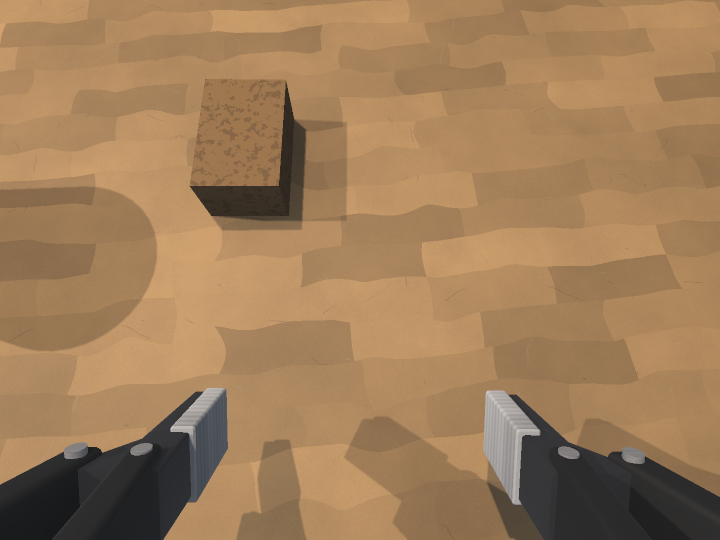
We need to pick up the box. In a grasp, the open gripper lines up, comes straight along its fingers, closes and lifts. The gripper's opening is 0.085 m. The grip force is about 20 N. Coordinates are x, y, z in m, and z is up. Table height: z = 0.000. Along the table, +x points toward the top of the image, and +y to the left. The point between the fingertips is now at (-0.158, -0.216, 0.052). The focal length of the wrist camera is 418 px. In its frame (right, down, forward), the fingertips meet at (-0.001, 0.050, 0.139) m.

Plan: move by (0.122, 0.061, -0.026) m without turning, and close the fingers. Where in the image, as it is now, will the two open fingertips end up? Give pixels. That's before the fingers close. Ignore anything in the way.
(144, 151) and (319, 153)

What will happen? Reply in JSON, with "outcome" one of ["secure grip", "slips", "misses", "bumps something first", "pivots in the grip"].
{"outcome": "secure grip"}
